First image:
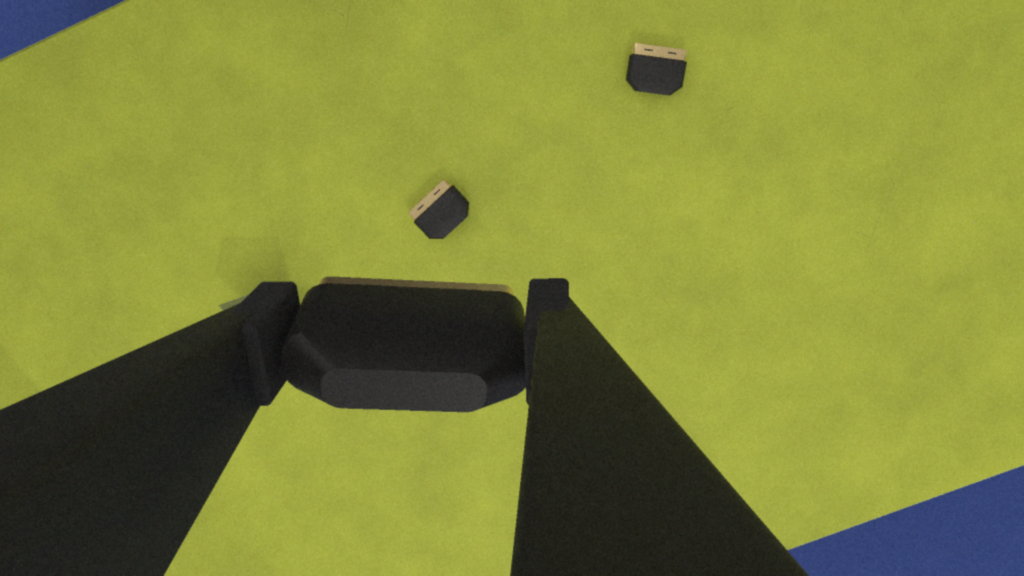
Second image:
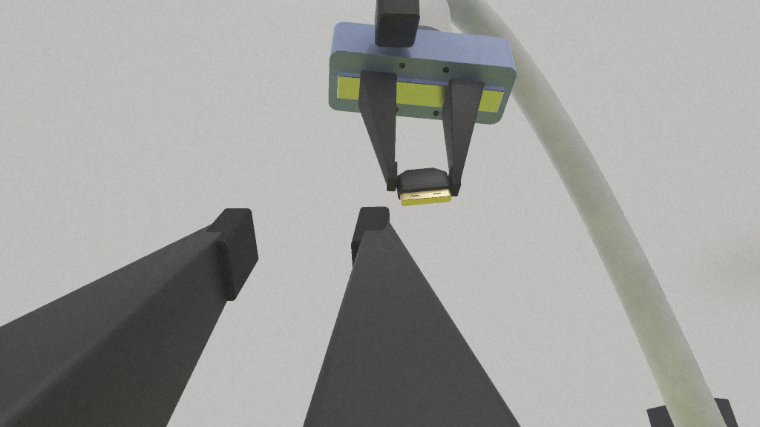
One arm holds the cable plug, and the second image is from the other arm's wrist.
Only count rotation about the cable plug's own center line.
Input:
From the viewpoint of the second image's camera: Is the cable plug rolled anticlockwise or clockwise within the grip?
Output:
Anticlockwise
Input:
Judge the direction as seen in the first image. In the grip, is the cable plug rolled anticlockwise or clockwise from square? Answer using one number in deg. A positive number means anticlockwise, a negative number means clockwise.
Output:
-7
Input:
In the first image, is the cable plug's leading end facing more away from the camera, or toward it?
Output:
Away
